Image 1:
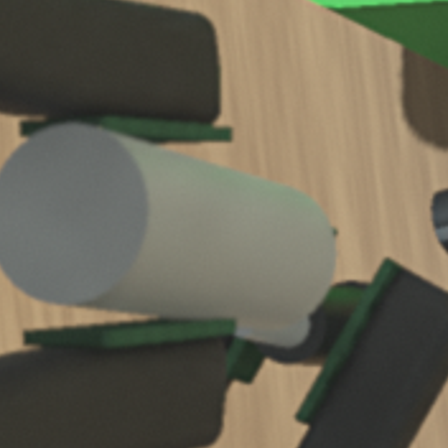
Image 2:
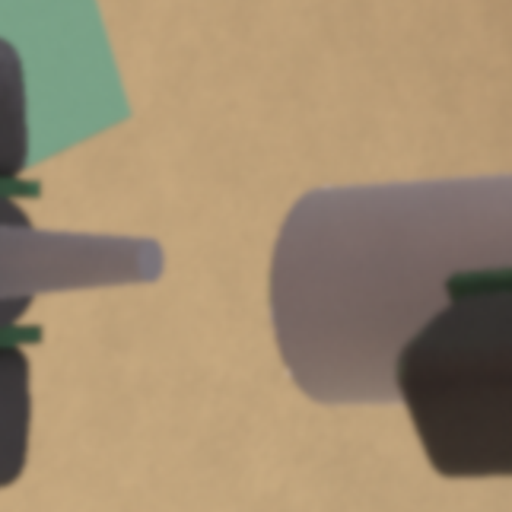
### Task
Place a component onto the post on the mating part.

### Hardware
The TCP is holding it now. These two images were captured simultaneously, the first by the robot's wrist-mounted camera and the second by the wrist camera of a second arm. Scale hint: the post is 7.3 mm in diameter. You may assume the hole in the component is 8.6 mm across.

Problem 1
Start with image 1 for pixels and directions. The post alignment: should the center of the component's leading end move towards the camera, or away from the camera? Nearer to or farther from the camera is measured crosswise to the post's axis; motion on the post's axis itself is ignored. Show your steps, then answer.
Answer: Image 1: leading end at [270, 257], post at [242, 322]
Image 2: leading end at [322, 296], post at [151, 260]
Let g be the gap along the axis, d the offset away from image 1's camera, and s the offset downward in image 1
s ≈ -5.1 mm
In image 1 it looks -1.8 mm out along the axis: 0.4 g + 0.91 d + 0.04 s = -1.8
In image 2 it looks 8.4 mm out along the axis: 0.81 g - 0.23 d - 0.53 s = 8.4
Solving: g = 5.8 mm, d = -4.3 mm
Final answer: away
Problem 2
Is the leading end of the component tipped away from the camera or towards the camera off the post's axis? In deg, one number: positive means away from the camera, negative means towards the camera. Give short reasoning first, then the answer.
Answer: Leading end at [270, 257]
20 mm back along its center line: [140, 229]
If it were straight, that would be at [146, 241]
The difference has a component of 7.4 px away from the camera
At about 14.3 px/mm, that's 7.4 / 14.3 = 0.5 mm
Its rear end leans asin(0.5 / 20) = 1° that way, so its leading end points towards the camera
Final answer: -1
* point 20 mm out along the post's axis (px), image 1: [120, 317]
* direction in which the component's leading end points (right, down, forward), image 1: [0.31, 0.09, 0.95]
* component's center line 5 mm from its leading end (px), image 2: [412, 292]
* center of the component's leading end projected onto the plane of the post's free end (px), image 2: [225, 297]
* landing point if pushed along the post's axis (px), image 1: [299, 260]
